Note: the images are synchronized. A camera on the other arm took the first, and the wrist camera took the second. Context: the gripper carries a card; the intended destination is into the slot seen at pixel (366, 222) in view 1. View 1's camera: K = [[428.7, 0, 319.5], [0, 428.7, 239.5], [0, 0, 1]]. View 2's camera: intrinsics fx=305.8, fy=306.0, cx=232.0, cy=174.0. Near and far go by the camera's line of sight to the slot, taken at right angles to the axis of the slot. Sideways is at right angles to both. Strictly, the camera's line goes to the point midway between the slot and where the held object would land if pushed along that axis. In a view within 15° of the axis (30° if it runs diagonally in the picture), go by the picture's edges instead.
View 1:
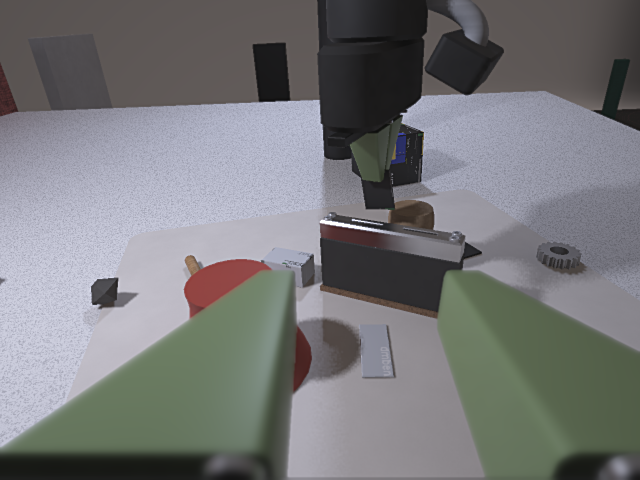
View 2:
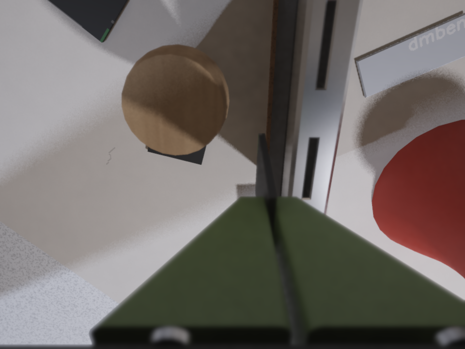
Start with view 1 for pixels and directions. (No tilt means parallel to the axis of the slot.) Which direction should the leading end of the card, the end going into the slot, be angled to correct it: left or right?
left
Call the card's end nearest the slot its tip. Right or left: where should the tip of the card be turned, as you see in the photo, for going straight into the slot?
left
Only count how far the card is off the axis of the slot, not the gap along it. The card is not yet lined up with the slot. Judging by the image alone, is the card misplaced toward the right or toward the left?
Toward the right
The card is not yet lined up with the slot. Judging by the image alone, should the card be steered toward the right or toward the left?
Toward the left
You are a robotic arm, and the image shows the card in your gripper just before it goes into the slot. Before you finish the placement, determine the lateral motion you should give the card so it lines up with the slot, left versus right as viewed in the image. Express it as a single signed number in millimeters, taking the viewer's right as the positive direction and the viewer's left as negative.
-10.9 mm
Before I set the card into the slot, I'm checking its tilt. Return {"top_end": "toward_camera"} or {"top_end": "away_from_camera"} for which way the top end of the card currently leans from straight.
{"top_end": "away_from_camera"}
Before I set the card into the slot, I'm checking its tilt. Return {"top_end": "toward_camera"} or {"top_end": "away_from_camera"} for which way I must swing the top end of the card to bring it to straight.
{"top_end": "toward_camera"}
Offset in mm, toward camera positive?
-16.1 mm
